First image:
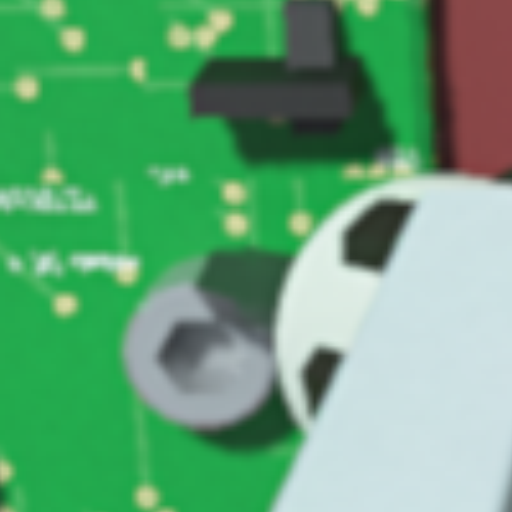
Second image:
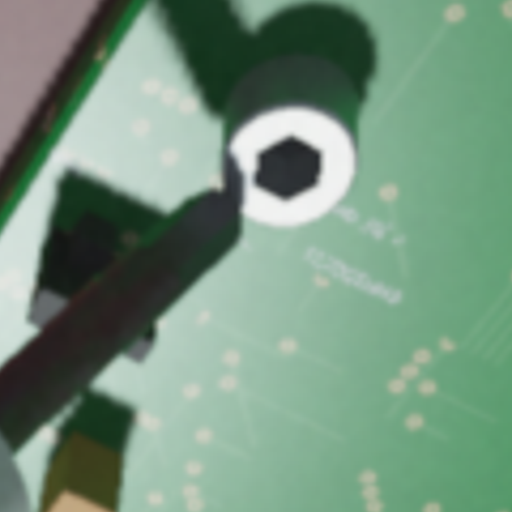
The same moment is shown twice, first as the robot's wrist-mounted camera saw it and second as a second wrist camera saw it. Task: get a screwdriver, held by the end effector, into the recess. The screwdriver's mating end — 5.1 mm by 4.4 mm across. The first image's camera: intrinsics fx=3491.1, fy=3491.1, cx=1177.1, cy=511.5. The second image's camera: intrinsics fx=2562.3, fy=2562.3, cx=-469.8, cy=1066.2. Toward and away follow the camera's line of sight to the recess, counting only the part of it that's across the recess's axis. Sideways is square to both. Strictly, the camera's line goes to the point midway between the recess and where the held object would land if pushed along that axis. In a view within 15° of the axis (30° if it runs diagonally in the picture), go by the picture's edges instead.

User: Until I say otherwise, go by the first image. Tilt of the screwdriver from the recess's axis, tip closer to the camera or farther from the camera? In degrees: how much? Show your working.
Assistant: Tip at (233, 283)
20 mm back along its center line: (328, 309)
If it were straight, that would be at (183, 376)
The difference has a component of 114.9 px closer to the camera
At about 17.11 px/mm, that's 114.9 / 17.11 = 6.7 mm
Its tail end leans asin(6.7 / 20) = 20° that way, so its tip points farther from the camera
Answer: Farther, 20°
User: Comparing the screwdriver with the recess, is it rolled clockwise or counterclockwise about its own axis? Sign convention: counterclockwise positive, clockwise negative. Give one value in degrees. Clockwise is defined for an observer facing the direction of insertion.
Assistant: 1
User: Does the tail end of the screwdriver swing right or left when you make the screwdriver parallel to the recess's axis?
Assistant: Left
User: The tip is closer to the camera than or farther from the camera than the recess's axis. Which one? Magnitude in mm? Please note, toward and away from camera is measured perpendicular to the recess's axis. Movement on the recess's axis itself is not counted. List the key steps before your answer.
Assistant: The first image: tip at (233, 283), recess at (200, 357)
The second image: tip at (216, 217), recess at (288, 168)
Let g be the gap along the axis, d the offset away from the first image's camera, and s the offset to the right in the first image
s ≈ -0.3 mm
In the first image it looks -4.9 mm out along the axis: 0.31 g + 0.95 d = -4.9
In the second image it looks 3.1 mm out along the axis: 0.49 g - 0.42 d - 0.76 s = 3.1
Solving: g = 1.1 mm, d = -5.5 mm
Answer: Closer, 5.5 mm
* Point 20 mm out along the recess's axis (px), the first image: (148, 456)
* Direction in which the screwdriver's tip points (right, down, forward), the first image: [-0.50, -0.13, 0.86]
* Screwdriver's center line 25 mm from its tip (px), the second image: (34, 384)
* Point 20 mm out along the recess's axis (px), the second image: (279, 331)
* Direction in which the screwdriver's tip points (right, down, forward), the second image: [0.61, -0.61, 0.51]
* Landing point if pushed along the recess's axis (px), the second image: (216, 209)
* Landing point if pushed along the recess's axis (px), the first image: (235, 279)
